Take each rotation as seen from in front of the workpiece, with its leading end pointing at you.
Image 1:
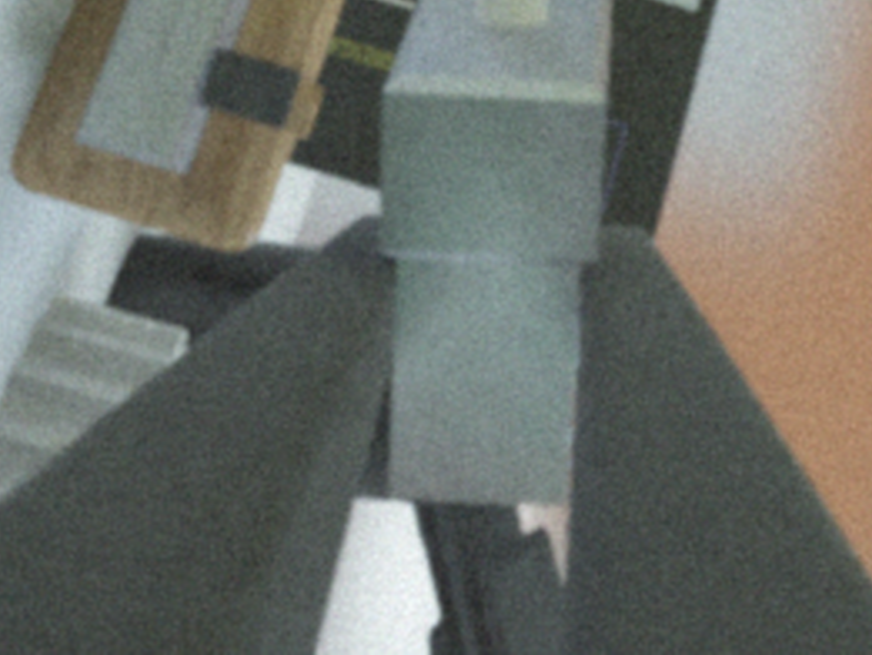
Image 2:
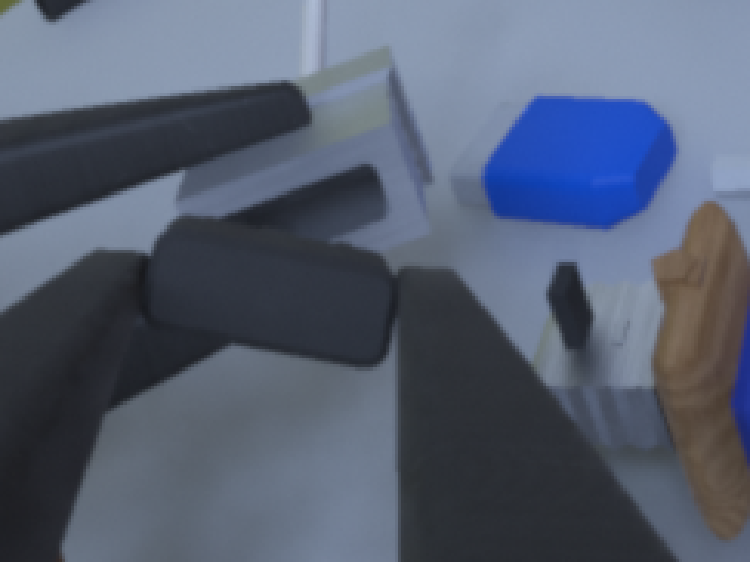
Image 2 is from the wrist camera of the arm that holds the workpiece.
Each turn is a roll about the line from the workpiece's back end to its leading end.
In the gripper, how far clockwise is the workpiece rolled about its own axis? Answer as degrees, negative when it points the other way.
-8
